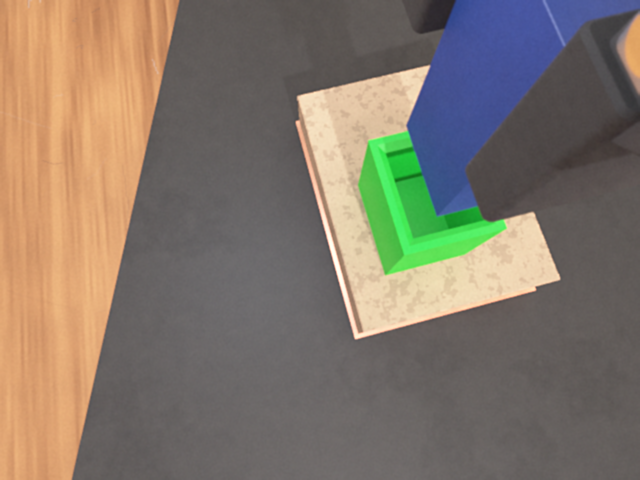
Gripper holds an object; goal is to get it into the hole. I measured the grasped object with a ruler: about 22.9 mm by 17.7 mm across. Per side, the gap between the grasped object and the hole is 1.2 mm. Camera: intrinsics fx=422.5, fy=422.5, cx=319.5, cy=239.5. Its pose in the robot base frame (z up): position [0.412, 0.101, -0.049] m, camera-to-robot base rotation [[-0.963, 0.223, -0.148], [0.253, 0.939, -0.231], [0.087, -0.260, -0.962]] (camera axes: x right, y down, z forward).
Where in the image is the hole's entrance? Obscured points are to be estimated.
[436, 183]
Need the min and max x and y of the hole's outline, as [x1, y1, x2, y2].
[386, 132, 487, 236]
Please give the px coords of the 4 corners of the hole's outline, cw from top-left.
[386, 149], [456, 132], [487, 218], [414, 236]
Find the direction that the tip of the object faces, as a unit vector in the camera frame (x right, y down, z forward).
[0.00, 0.23, 0.97]
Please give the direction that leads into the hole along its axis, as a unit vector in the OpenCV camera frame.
[0.00, 0.24, 0.97]
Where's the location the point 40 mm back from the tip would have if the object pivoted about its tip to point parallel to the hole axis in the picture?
[549, 38]
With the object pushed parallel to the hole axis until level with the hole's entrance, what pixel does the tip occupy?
[438, 186]
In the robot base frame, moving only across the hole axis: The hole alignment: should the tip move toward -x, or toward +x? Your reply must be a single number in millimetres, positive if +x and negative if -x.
0.3
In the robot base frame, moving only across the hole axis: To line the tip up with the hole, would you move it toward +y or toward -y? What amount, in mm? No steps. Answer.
-y, 1.1 mm
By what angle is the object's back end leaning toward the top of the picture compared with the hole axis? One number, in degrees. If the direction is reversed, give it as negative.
-0.4
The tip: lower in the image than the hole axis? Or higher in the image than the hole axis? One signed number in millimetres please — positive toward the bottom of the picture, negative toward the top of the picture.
1.0
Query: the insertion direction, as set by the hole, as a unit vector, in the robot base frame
[-0.09, 0.00, -1.00]
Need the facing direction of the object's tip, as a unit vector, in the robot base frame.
[-0.09, -0.01, -1.00]
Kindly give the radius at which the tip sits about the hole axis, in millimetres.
1.1 mm
